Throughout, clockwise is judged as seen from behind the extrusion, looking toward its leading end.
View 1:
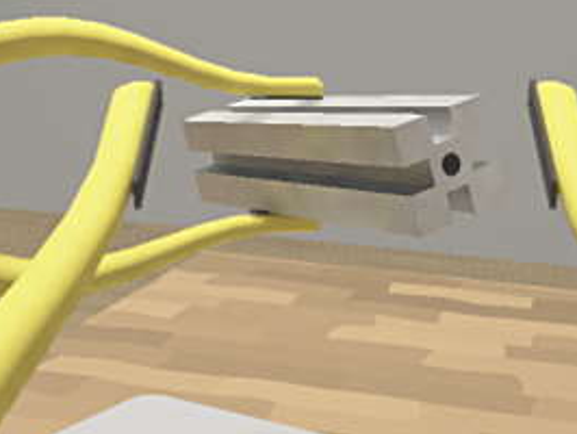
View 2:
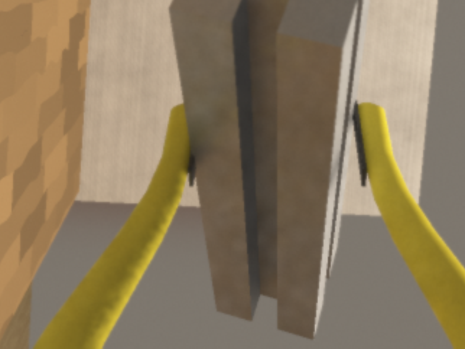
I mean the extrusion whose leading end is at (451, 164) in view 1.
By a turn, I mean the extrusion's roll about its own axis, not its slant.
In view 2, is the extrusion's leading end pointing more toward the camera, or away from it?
Away
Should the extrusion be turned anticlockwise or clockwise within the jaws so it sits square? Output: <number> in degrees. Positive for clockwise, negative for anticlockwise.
-16
